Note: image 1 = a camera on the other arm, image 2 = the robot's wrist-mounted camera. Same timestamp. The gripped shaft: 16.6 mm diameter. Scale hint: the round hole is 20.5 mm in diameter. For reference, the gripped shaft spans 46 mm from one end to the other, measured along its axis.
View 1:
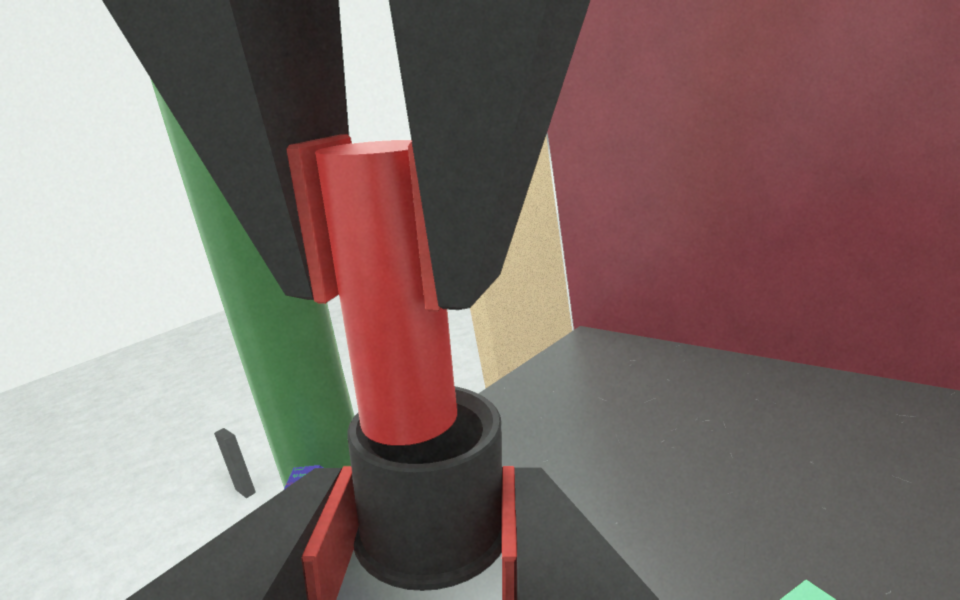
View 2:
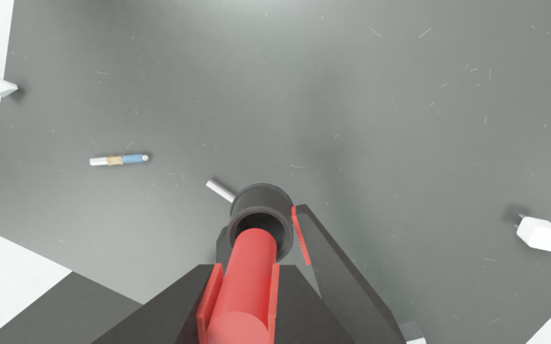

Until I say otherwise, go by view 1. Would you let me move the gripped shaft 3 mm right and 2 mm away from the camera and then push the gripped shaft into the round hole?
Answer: No. Swing the gripped shaft's rear end 2° right, pivoting on its tip. Then make that move, and push it straight in.
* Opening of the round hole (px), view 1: (425, 421)
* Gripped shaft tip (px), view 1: (409, 416)
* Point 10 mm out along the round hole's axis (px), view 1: (421, 371)
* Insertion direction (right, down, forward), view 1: [0.01, 0.93, 0.36]
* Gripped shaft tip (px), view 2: (255, 247)
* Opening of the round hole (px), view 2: (259, 237)
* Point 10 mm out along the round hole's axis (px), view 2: (258, 250)
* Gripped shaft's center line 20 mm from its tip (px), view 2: (249, 278)
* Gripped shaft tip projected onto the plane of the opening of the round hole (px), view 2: (256, 244)
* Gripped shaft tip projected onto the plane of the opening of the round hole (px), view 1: (410, 428)

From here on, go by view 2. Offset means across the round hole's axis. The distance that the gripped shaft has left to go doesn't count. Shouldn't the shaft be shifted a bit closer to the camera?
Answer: Yes

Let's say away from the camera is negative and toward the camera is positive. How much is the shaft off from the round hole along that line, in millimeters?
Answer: -3 mm
